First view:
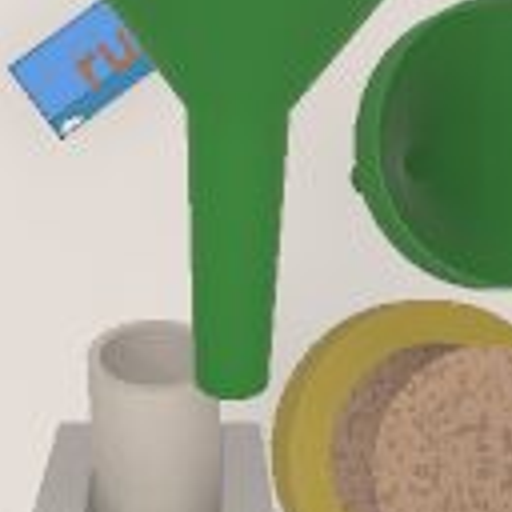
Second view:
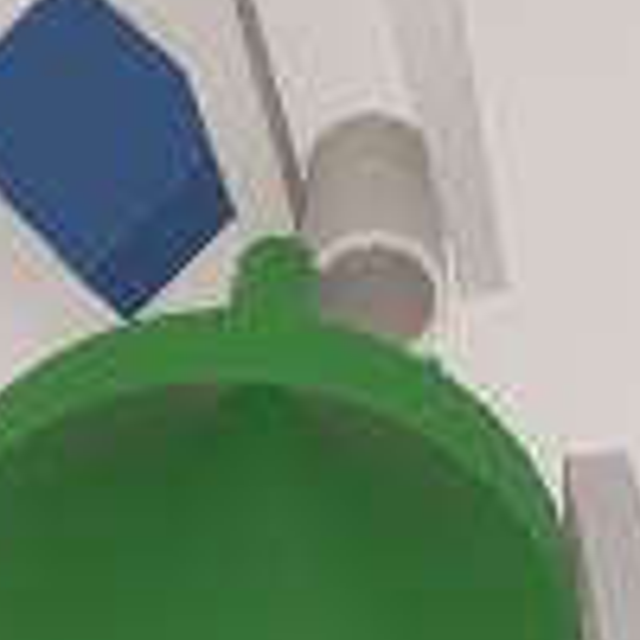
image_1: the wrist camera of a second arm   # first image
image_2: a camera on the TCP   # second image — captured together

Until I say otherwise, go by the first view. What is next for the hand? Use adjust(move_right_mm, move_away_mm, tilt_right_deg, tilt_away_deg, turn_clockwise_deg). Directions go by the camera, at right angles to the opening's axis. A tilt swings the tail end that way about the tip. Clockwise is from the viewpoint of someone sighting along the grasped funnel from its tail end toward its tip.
adjust(-8.7, 5.3, -1, 1, 0)
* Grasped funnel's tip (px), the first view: (231, 378)
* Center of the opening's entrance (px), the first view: (153, 355)
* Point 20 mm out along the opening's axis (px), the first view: (149, 198)
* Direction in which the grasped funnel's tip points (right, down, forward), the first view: [-0.02, 0.83, 0.55]
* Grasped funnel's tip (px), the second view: (277, 274)
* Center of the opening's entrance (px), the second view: (375, 300)
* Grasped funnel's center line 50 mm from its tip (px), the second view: (250, 523)
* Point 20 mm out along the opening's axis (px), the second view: (377, 391)
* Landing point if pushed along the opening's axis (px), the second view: (277, 273)
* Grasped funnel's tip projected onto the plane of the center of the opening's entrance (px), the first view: (231, 380)
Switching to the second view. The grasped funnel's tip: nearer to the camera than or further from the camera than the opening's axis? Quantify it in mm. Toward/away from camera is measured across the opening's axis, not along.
Nearer, 2.9 mm
